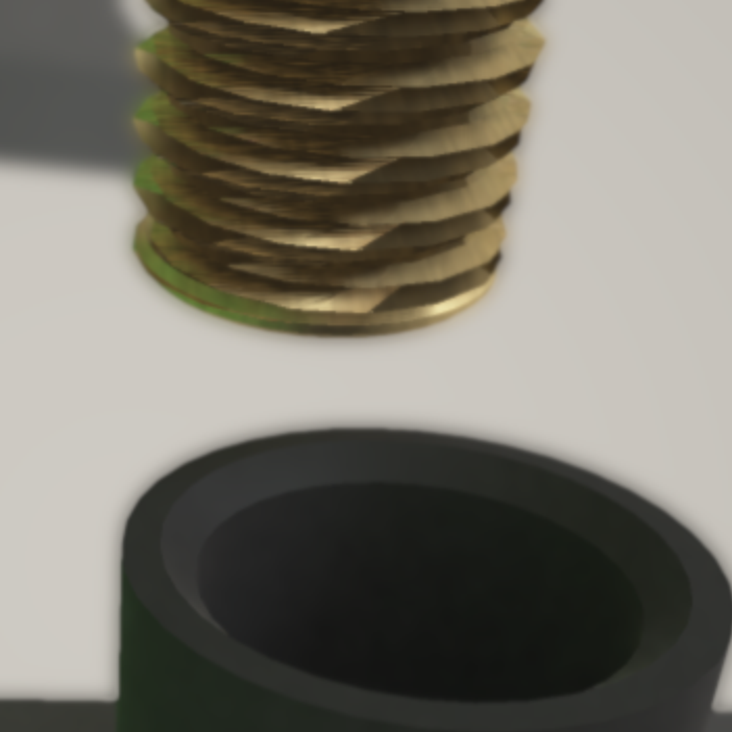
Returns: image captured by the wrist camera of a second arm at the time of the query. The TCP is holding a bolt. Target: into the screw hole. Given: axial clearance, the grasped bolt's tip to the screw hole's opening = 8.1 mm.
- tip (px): (313, 260)
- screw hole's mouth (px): (419, 550)
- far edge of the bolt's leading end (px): (326, 197)
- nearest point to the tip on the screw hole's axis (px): (443, 386)
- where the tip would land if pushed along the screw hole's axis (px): (300, 401)
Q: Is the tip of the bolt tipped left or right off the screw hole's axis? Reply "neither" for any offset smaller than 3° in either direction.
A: neither
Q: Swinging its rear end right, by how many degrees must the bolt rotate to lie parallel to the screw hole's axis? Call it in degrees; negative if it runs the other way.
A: -1
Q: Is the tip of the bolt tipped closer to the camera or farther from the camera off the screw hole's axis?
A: farther
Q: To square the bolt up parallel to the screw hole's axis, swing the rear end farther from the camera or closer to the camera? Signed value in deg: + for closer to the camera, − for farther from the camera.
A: -6
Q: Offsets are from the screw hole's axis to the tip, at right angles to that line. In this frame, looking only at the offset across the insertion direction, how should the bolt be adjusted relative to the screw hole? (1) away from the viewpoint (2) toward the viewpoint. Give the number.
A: 2
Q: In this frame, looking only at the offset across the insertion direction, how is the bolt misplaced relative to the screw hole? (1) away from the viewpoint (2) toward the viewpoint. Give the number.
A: 1
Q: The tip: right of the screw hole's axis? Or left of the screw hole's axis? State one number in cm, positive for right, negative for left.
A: -0.67
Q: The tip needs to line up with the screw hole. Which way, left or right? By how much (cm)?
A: right, 0.67 cm
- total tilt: 6°
